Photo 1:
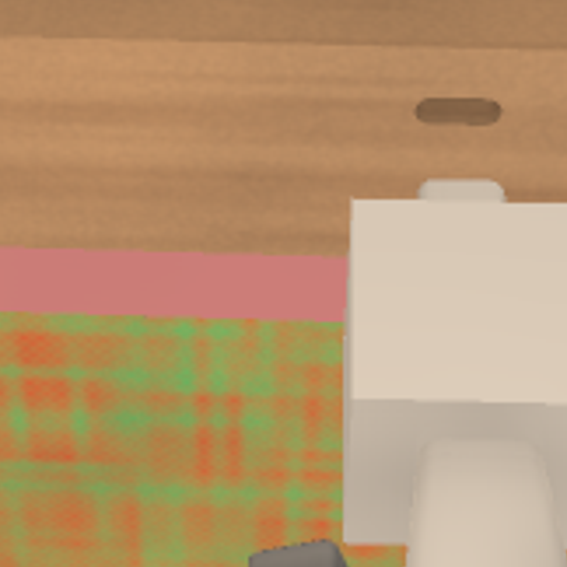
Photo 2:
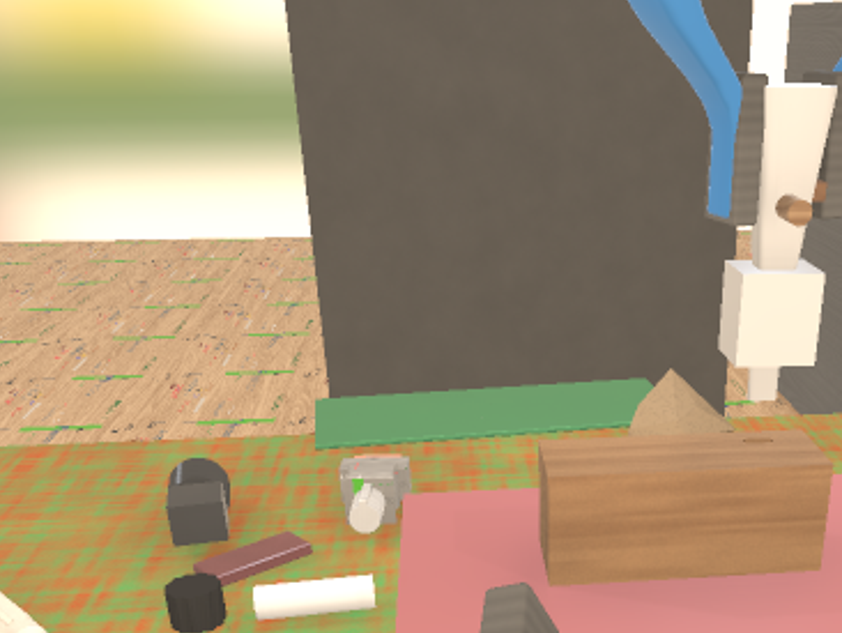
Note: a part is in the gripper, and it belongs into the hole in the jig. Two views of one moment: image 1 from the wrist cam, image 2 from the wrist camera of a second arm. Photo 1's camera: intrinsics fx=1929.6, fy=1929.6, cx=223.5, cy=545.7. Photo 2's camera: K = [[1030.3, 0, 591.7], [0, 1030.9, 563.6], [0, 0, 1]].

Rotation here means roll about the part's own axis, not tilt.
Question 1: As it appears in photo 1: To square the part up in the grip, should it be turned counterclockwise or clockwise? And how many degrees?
19° counterclockwise
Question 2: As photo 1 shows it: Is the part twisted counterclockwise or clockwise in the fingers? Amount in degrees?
19° clockwise
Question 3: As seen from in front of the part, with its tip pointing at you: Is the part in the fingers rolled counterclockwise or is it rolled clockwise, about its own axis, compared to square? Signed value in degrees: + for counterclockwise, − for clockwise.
19
